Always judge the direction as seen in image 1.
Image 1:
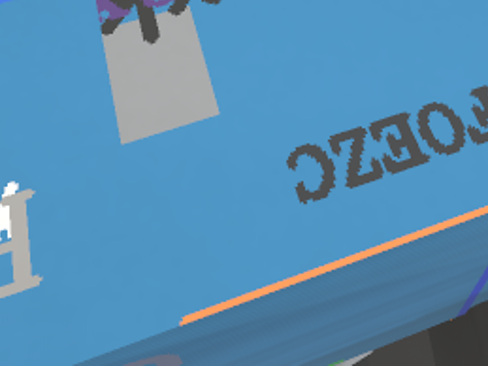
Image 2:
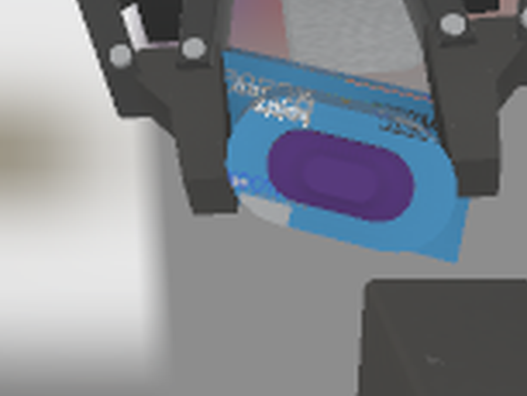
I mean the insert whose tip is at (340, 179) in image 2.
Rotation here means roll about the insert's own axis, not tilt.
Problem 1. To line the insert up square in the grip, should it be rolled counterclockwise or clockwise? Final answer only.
clockwise
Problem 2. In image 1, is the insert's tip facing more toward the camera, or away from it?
away
